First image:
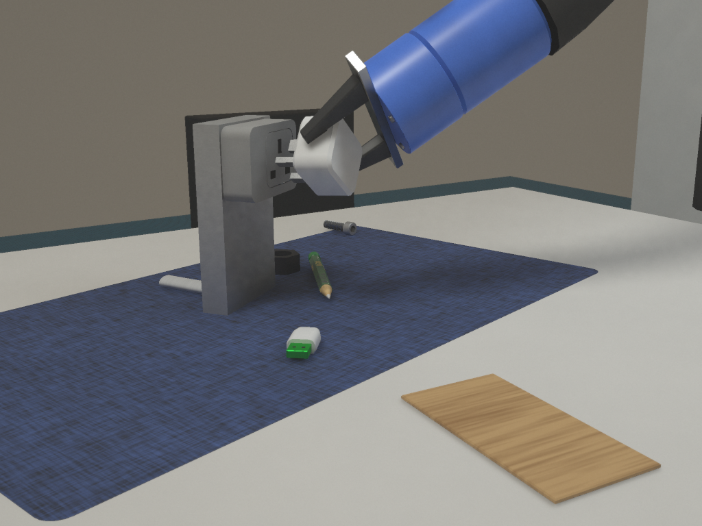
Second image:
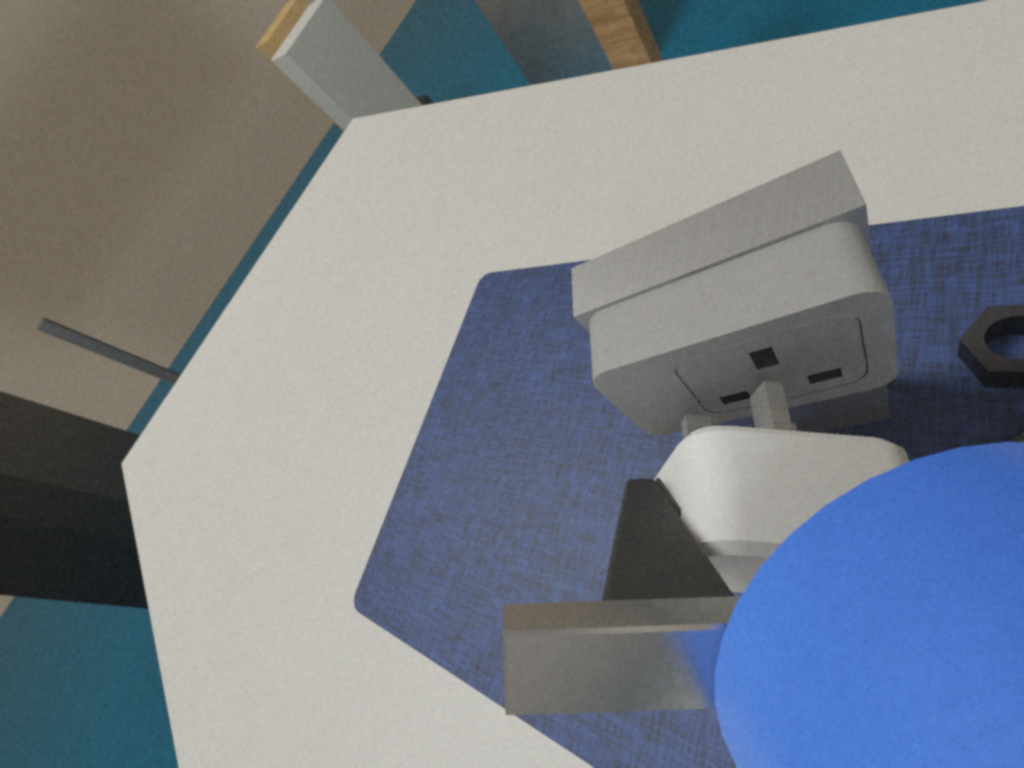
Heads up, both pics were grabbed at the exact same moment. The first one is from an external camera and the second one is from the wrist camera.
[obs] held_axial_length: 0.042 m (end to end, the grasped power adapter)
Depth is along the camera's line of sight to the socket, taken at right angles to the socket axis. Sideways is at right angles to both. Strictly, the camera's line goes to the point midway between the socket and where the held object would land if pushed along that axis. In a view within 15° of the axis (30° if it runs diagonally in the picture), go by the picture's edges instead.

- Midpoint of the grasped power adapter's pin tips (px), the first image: (287, 156)
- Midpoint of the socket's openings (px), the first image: (280, 157)
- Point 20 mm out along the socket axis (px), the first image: (308, 158)
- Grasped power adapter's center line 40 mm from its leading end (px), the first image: (344, 156)
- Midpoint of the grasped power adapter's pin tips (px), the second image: (751, 403)
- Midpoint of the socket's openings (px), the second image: (770, 371)
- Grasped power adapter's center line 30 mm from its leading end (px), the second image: (773, 522)
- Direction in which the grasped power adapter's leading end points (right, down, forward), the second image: [0.09, -0.85, 0.51]
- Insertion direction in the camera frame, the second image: [0.03, -0.87, 0.50]
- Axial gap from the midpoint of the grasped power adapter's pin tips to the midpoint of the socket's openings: 8.2 mm
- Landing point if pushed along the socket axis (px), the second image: (745, 375)
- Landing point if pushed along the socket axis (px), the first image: (276, 156)
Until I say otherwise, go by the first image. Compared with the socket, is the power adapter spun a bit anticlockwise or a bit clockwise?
clockwise
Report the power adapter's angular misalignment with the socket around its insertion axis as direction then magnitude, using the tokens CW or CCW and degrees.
CW 35
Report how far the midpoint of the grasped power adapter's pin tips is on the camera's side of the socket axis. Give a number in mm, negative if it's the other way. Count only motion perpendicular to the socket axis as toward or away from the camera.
5.9
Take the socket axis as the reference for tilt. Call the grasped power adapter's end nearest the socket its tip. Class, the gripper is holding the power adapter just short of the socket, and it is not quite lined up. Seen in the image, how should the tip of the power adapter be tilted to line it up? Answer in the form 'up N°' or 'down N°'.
up 3°
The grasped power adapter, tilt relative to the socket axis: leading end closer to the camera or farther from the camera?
Farther
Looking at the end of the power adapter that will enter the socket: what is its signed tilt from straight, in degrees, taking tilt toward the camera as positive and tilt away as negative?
-3°
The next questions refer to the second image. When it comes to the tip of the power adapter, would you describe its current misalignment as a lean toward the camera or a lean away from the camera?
Away
